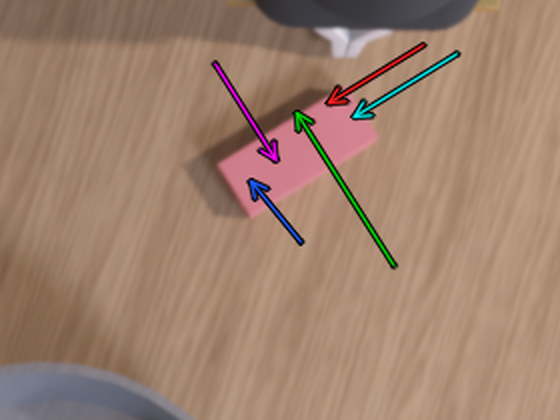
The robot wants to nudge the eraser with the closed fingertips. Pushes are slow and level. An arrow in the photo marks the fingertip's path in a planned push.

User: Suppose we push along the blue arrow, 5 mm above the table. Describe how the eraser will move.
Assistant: It slides, and turns clockwise by about 35° (seen from above).
